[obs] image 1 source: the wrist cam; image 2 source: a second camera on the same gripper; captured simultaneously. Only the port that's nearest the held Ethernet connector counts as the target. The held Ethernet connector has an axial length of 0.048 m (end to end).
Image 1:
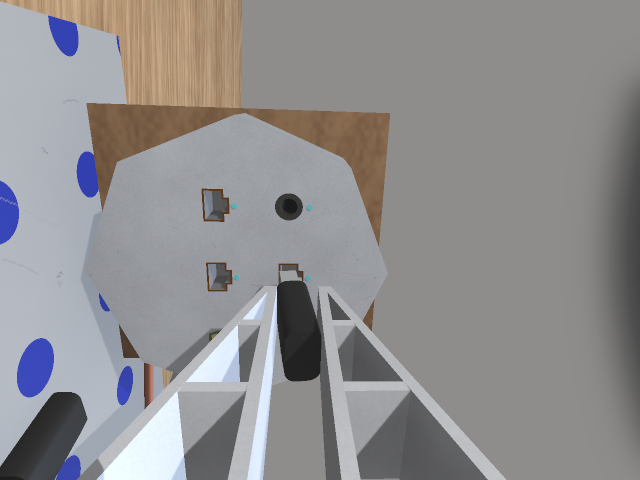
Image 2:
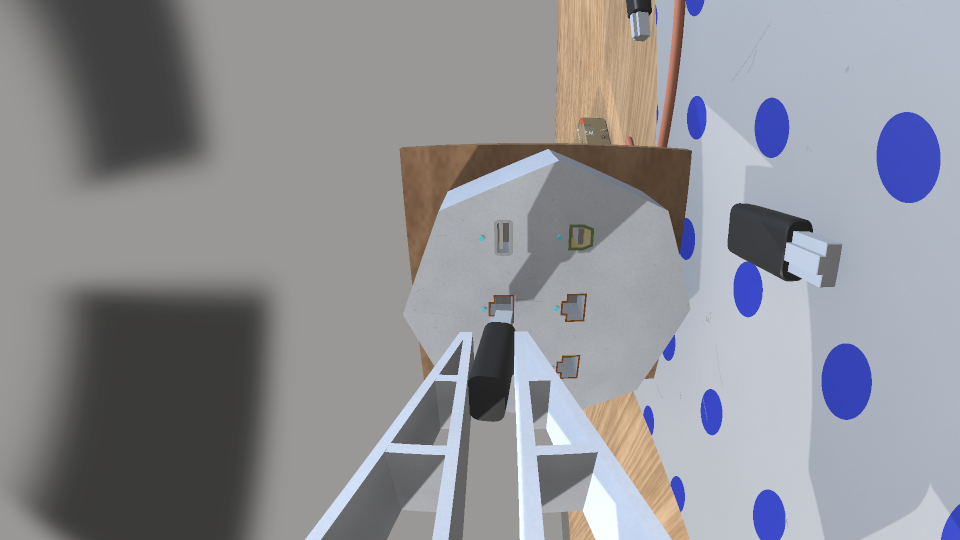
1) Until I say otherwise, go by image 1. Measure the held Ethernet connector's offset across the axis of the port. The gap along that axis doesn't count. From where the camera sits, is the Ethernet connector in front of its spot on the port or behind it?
in front
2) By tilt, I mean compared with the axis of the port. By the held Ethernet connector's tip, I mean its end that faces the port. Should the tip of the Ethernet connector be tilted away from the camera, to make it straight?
Yes
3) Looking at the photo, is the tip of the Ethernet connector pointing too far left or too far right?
It's pointing too far left.
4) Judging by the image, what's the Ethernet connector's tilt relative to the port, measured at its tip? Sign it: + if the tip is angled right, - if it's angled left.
-7°
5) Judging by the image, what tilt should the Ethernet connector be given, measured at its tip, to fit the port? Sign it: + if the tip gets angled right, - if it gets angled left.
7°
